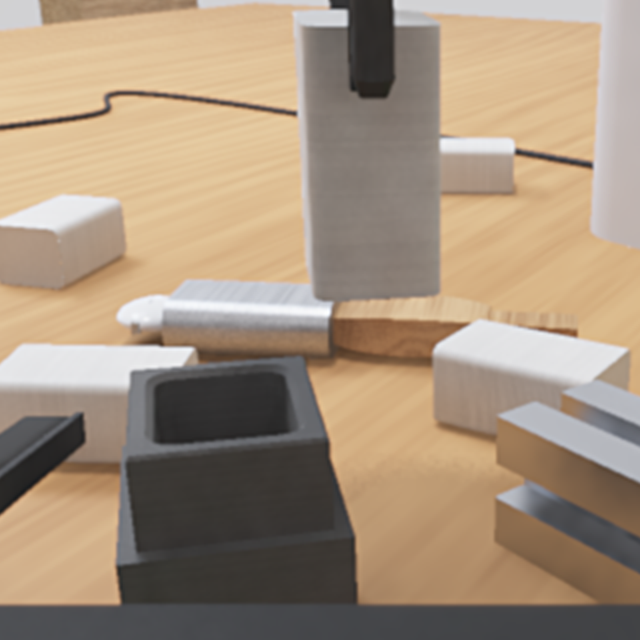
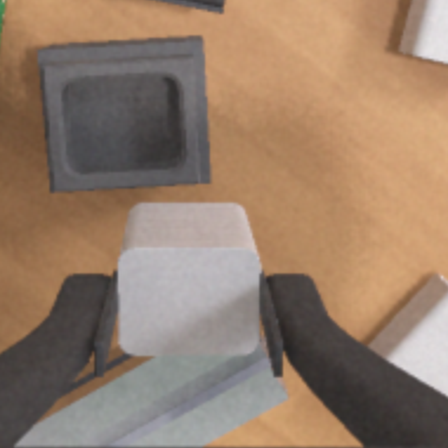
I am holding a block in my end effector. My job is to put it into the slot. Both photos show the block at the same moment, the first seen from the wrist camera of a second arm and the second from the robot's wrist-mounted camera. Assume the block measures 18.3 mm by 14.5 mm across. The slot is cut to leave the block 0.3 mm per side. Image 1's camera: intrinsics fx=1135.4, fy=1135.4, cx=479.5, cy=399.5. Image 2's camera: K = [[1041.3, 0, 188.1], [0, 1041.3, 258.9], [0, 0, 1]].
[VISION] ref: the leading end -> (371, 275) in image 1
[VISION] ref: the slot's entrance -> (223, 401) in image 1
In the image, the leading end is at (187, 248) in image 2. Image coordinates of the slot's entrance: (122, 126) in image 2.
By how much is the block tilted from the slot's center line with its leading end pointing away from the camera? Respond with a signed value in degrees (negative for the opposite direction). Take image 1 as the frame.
-0.2
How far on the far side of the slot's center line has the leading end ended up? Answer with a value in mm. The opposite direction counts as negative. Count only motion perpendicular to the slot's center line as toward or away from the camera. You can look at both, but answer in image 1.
11
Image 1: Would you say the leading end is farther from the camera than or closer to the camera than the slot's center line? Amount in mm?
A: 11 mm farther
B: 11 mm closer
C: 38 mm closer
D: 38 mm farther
A
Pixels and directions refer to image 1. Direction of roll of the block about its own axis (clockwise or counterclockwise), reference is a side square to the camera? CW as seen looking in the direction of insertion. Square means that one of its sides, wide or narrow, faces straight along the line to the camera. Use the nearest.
Counterclockwise
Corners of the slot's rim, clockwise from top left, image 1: (152, 375), (283, 364), (301, 430), (152, 444)
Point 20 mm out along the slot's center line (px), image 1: (208, 224)
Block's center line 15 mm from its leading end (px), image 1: (367, 148)
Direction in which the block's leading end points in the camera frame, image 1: [-0.01, 0.92, 0.40]
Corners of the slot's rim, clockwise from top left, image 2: (59, 82), (177, 75), (183, 169), (67, 175)
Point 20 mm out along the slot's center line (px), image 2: (114, 143)
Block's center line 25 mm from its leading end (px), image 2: (188, 293)
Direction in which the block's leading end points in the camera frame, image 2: [-0.01, -0.25, 0.97]
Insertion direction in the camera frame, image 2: [0.00, -0.25, 0.97]
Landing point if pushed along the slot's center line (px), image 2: (186, 233)
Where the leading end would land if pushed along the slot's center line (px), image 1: (373, 357)
